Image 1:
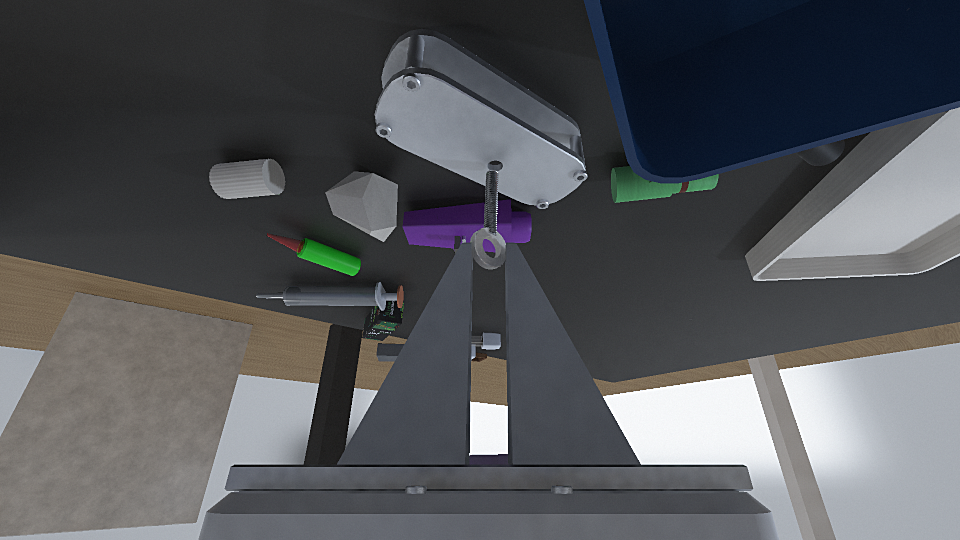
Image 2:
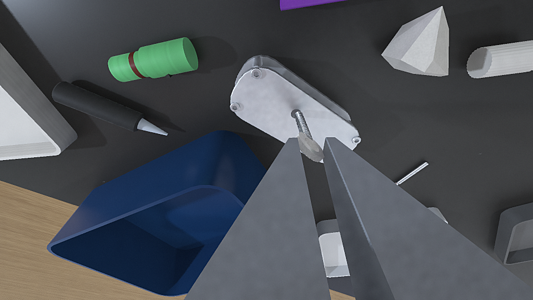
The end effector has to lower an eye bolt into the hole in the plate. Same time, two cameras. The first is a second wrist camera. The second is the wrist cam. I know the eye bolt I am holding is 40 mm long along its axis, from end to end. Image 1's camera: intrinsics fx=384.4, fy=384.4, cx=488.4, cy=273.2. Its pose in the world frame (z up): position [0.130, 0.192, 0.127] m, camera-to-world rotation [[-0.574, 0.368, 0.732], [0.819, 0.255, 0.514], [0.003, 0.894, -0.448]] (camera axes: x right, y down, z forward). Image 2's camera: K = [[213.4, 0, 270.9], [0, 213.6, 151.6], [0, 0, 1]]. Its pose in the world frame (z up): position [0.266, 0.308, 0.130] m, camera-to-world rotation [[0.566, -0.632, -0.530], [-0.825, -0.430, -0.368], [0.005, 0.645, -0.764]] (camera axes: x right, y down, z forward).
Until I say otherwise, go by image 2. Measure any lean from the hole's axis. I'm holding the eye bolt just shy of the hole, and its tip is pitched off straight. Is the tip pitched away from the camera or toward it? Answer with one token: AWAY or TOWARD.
AWAY
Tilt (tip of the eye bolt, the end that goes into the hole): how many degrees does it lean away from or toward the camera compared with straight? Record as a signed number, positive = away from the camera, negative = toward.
5°
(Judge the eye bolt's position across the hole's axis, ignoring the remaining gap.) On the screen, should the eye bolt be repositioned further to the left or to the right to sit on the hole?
It should be repositioned further to the left.
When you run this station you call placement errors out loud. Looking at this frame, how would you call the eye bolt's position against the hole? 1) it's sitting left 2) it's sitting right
2
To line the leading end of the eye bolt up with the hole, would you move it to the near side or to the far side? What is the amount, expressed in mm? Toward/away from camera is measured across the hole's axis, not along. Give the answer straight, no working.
Far side, 1 mm
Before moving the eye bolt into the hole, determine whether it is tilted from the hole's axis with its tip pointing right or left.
Left
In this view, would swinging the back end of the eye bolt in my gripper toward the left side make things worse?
No
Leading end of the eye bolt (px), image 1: (492, 173)
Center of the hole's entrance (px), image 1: (495, 166)
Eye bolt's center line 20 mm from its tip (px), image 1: (490, 218)
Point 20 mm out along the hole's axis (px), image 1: (495, 207)
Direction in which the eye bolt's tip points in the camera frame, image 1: [0.04, -0.93, 0.37]
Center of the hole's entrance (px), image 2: (296, 113)
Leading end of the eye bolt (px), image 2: (298, 115)
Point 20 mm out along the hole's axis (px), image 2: (299, 134)
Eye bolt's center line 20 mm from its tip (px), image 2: (304, 133)
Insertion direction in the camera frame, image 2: [0.00, -0.64, 0.76]
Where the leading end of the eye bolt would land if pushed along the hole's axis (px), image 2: (298, 112)
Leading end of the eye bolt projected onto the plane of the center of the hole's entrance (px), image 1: (492, 167)
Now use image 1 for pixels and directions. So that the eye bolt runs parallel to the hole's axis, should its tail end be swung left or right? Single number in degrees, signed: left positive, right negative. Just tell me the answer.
-2
